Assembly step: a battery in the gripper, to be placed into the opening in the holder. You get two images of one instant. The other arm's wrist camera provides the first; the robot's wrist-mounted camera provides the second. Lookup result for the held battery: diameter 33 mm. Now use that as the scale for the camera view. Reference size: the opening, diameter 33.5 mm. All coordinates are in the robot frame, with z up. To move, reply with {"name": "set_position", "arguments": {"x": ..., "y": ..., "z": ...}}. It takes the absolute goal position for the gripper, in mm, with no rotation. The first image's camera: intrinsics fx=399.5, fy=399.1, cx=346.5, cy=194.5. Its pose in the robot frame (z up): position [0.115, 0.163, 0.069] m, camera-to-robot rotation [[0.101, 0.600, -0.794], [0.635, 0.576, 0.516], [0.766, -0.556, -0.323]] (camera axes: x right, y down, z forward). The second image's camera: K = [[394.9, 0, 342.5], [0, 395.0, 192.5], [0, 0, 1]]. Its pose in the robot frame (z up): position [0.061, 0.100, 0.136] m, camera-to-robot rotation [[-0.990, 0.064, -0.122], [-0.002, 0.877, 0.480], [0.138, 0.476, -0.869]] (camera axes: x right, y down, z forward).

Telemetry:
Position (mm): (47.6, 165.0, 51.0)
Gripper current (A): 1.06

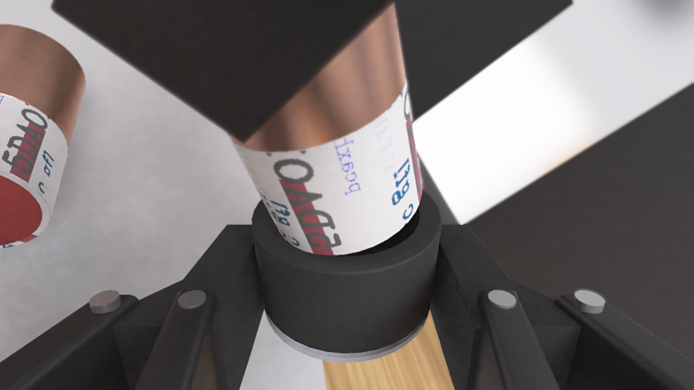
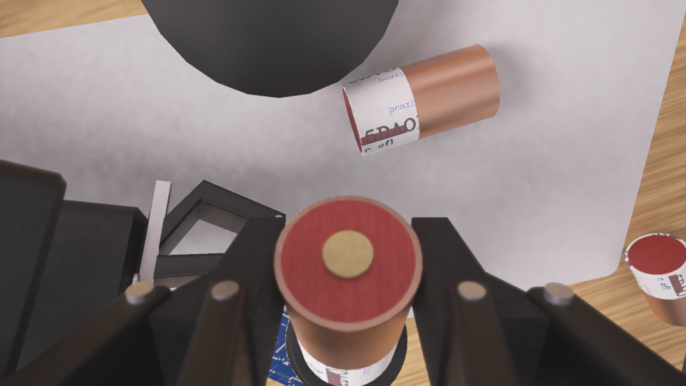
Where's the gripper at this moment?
(47.6, 165.0, 51.0)
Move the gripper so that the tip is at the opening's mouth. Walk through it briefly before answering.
Now at (47.6, 165.0, 51.0)
Move by (-1.5, 4.0, -3.2)
x: 47.6 - 1.5 = 46.1
y: 165.0 + 4.0 = 169.0
z: 51.0 - 3.2 = 47.8
So: {"name": "set_position", "arguments": {"x": 46.1, "y": 169.0, "z": 47.8}}
